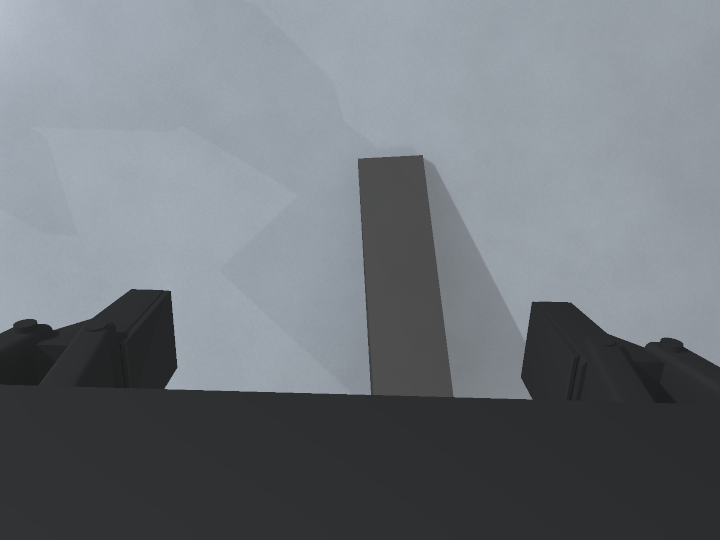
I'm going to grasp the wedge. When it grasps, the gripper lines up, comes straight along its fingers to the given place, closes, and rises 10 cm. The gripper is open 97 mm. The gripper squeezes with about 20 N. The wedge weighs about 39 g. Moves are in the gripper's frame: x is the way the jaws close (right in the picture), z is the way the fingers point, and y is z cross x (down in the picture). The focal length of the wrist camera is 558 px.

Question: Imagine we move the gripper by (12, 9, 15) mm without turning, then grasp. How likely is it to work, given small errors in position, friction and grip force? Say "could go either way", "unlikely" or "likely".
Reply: likely

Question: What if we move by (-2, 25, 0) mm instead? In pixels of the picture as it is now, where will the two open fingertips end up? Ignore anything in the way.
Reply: (173, 407) and (506, 416)

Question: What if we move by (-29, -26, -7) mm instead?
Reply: (37, 243) and (430, 255)
